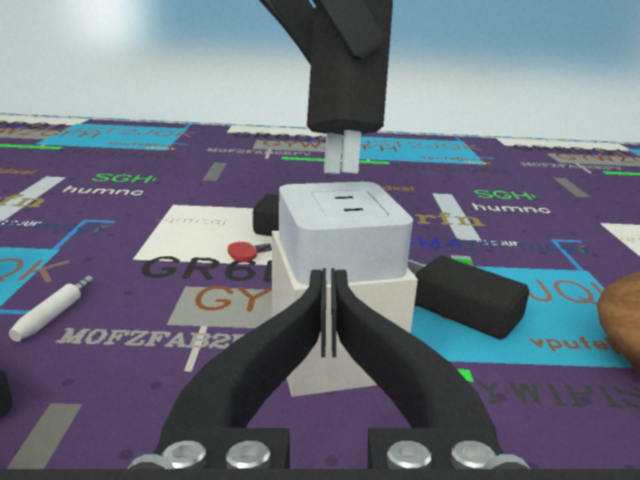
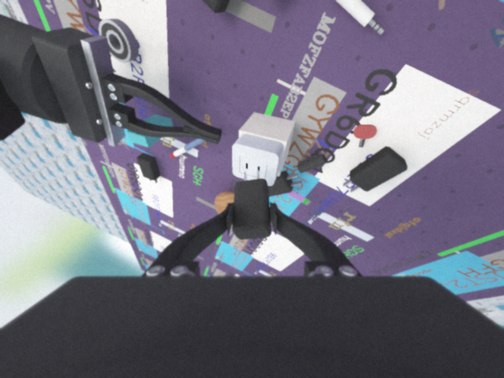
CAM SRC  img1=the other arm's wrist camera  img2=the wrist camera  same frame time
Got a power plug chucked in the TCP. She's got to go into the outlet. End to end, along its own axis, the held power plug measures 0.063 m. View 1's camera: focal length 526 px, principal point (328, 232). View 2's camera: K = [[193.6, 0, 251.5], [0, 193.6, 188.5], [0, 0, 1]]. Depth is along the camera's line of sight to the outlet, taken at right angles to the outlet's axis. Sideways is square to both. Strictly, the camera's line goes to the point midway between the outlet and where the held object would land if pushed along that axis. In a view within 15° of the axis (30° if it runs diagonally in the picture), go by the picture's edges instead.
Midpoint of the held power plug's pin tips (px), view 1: (340, 173)
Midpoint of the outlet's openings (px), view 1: (348, 203)
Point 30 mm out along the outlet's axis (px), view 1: (353, 124)
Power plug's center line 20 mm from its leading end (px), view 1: (344, 118)
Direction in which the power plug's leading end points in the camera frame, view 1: [-0.07, 1.00, 0.05]
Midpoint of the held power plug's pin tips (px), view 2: (252, 172)
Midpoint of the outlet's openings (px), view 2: (252, 167)
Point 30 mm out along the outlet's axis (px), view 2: (241, 187)
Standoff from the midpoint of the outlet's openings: 11.0 mm
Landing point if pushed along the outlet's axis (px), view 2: (255, 166)
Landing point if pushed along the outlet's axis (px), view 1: (338, 200)
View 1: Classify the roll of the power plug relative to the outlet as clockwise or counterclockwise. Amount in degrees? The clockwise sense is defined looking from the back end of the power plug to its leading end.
15 deg counterclockwise
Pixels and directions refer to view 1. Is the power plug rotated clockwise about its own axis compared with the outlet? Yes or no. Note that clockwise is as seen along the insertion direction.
No
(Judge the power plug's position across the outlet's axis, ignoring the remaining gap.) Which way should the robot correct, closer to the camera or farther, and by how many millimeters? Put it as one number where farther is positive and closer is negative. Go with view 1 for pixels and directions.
-2.1 mm
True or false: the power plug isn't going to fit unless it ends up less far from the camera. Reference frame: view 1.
True
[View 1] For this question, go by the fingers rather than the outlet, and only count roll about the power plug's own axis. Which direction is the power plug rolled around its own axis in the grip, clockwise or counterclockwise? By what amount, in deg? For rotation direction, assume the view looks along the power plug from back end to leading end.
12 deg counterclockwise
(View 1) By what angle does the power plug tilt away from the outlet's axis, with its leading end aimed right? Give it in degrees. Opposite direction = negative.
-1
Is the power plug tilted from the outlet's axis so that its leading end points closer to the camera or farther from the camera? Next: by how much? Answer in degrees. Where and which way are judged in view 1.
21 deg closer
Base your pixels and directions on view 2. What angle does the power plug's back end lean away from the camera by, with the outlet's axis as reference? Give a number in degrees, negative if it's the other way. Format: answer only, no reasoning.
0
